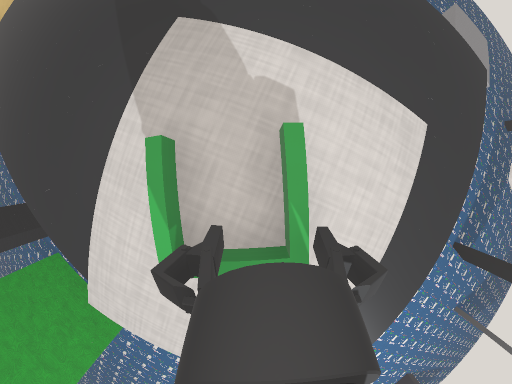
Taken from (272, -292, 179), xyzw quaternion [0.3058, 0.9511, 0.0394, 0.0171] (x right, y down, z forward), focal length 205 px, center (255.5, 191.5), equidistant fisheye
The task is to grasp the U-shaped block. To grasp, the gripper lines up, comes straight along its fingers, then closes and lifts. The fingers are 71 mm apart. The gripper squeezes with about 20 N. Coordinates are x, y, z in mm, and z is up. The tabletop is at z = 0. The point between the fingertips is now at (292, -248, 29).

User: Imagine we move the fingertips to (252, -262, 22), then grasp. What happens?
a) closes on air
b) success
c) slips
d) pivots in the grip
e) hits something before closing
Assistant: b

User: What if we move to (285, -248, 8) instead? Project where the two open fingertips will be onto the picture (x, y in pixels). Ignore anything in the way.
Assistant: (233, 224) and (314, 225)

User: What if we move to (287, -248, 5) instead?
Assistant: (232, 225) and (312, 225)

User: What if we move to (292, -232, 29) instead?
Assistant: (235, 251) and (324, 251)
